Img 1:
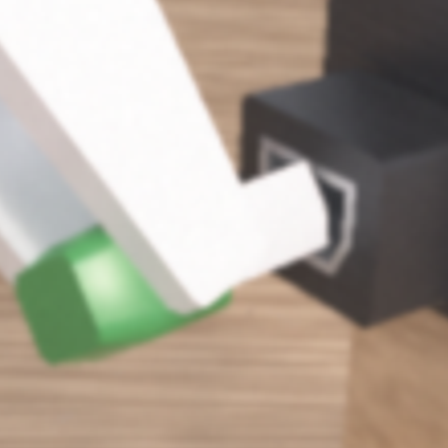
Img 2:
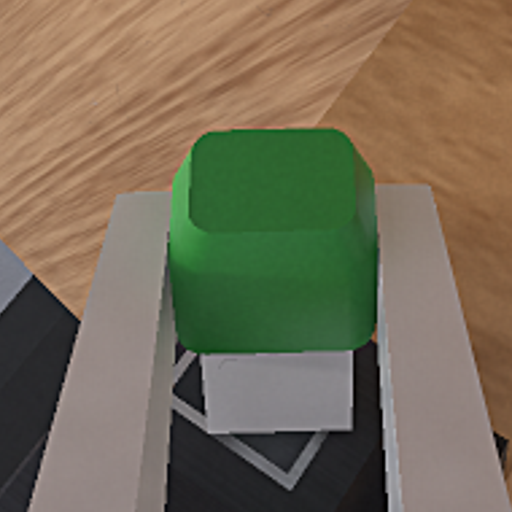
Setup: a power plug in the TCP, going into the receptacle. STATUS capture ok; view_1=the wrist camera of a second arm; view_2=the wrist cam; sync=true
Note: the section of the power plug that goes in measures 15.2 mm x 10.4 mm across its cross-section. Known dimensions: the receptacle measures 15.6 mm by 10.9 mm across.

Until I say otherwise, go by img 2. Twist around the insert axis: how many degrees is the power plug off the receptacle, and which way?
35.3°, counterclockwise
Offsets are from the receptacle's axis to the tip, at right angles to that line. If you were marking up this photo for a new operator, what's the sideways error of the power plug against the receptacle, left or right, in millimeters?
Right, 2 mm
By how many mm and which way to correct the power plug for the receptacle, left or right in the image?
2 mm left
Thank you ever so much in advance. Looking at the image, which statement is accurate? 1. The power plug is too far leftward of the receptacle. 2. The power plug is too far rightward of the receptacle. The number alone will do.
2
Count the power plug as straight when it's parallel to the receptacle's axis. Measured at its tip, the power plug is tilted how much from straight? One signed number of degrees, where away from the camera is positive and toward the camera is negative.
-4.9°
